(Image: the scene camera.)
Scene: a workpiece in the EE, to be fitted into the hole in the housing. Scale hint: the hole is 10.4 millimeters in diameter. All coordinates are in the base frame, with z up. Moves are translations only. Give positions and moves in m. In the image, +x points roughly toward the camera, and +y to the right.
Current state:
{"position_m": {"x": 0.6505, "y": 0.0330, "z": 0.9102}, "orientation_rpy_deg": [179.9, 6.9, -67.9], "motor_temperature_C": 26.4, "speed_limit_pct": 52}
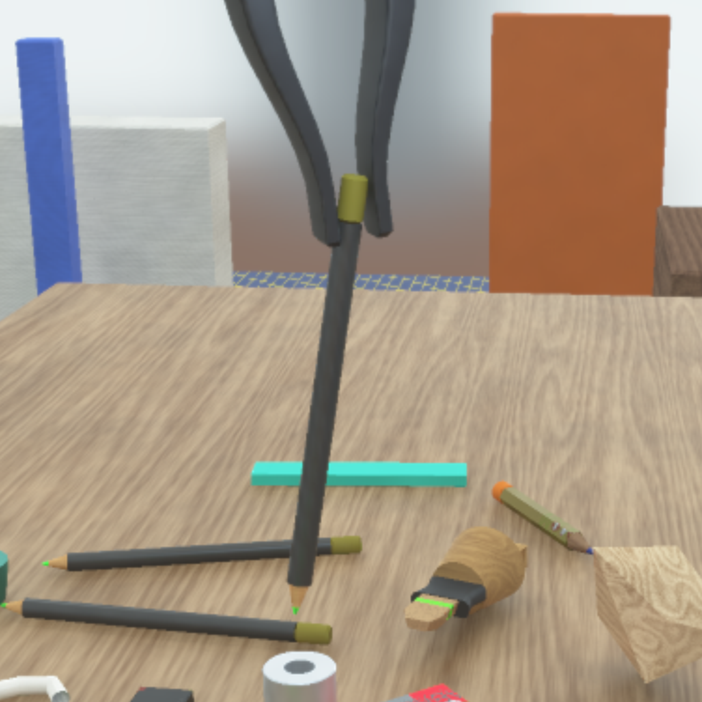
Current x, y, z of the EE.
{"x": 0.6505, "y": 0.0330, "z": 0.9102}
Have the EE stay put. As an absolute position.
{"x": 0.6505, "y": 0.0330, "z": 0.9102}
